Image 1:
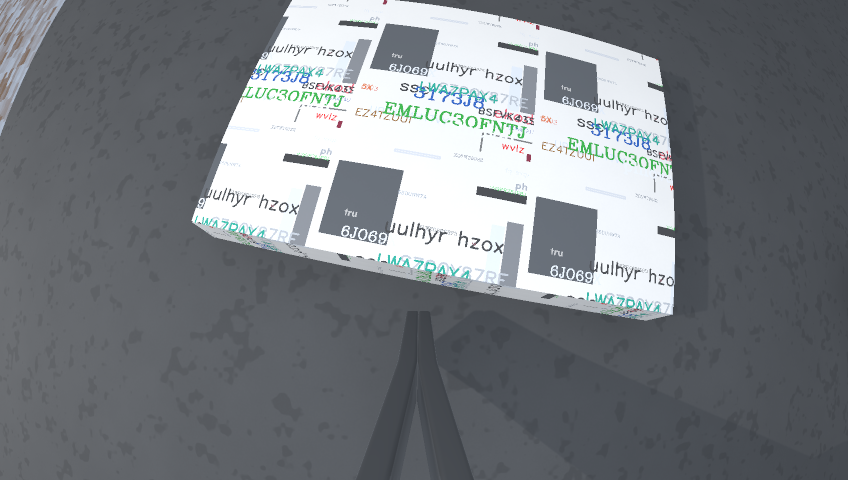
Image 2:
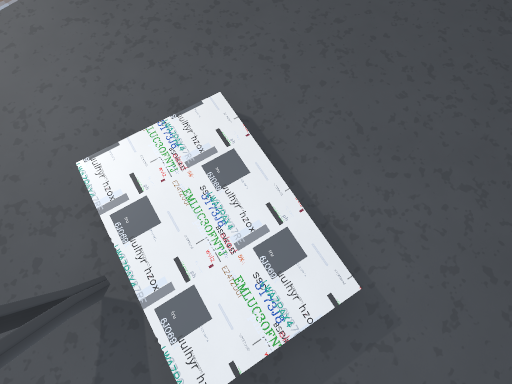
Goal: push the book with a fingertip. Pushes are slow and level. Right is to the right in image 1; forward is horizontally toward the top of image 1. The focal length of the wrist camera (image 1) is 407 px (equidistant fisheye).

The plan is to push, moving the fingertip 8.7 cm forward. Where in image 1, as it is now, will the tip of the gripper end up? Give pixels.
[419, 130]

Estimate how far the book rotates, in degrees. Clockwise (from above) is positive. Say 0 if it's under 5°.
13

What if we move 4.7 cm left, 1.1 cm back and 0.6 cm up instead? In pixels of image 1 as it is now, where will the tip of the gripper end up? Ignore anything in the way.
[291, 358]

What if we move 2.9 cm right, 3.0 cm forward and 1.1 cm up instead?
[496, 249]
